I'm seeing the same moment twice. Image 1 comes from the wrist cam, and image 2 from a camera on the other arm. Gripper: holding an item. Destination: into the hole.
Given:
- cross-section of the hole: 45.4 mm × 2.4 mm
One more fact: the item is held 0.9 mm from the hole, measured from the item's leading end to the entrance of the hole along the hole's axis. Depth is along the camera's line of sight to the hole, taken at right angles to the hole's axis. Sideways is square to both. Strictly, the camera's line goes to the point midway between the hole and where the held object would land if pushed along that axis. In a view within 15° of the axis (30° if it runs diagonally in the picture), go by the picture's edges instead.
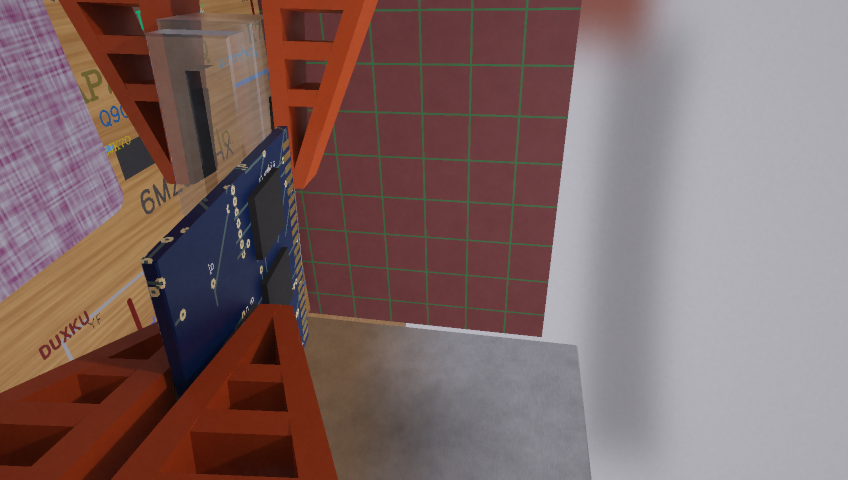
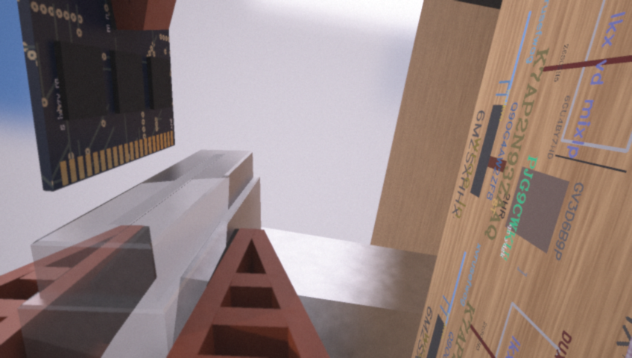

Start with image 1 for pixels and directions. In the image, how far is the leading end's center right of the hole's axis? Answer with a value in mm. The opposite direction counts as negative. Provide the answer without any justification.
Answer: +16.3
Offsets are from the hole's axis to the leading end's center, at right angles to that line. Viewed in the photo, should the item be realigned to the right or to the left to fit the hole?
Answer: Left
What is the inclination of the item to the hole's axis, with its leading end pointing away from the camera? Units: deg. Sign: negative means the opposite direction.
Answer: -1
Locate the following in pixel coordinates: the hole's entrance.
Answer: [214, 198]
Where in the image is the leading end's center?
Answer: [295, 241]
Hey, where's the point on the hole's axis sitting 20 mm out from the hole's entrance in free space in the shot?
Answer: [160, 252]
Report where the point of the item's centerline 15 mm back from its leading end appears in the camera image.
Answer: [271, 286]
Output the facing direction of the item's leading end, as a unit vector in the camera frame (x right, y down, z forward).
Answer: [0.05, -0.47, 0.88]
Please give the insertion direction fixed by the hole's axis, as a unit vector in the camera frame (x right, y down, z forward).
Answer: [0.03, -0.45, 0.89]
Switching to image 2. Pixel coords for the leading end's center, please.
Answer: [128, 162]
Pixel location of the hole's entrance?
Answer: [185, 178]
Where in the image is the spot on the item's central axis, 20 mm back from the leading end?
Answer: [119, 58]
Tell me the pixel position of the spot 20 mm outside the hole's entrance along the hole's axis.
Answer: [177, 63]
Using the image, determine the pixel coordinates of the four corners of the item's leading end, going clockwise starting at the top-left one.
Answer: [44, 191], [168, 145], [174, 145], [55, 191]
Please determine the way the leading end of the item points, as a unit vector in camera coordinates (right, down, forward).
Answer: [-0.03, 0.97, 0.22]
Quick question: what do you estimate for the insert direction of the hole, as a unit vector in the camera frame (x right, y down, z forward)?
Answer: [-0.02, 0.97, 0.24]
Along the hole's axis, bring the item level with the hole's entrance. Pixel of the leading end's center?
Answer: [128, 166]
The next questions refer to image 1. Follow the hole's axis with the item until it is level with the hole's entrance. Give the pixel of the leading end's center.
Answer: [296, 239]
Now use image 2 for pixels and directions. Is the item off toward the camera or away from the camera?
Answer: away from the camera
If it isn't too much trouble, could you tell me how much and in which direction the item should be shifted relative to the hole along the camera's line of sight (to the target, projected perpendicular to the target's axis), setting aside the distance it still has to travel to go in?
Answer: 13.3 mm toward the camera
